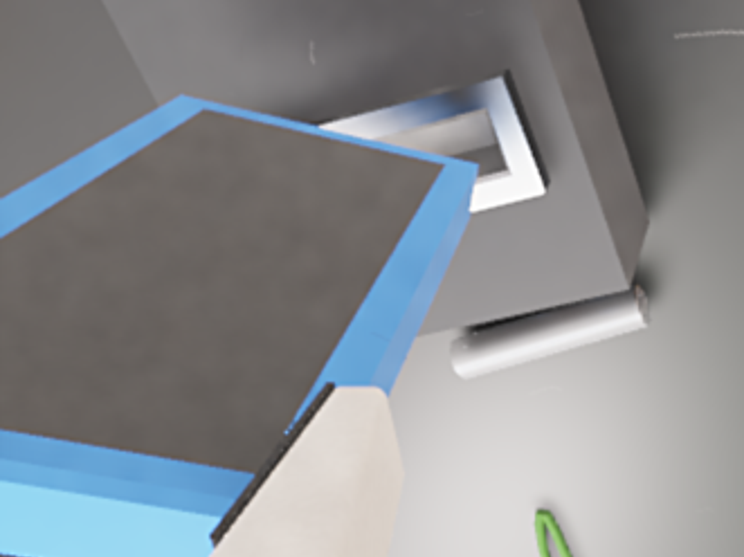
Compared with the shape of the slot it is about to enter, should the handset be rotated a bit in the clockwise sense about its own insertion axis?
No
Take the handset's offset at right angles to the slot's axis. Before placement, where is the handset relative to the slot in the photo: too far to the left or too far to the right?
It's too far to the left.
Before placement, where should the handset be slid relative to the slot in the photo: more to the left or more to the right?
It should be slid more to the right.
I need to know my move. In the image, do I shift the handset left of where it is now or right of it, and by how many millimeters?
Right of it, 2 mm
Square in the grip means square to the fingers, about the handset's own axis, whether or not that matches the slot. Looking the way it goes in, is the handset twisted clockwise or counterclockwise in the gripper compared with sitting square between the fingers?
It's twisted clockwise in the gripper.
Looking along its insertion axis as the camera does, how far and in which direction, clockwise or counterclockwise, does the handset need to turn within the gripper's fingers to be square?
It needs to turn 17.3° counterclockwise in the fingers.
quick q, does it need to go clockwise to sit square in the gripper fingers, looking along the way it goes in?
no
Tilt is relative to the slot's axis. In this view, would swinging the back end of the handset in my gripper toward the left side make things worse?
No
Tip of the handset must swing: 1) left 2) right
2
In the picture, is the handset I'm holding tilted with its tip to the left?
Yes
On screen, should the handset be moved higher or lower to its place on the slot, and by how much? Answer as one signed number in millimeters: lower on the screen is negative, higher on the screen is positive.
-7 mm
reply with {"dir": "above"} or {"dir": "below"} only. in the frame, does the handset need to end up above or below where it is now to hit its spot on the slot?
{"dir": "below"}
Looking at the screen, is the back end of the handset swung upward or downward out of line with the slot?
upward
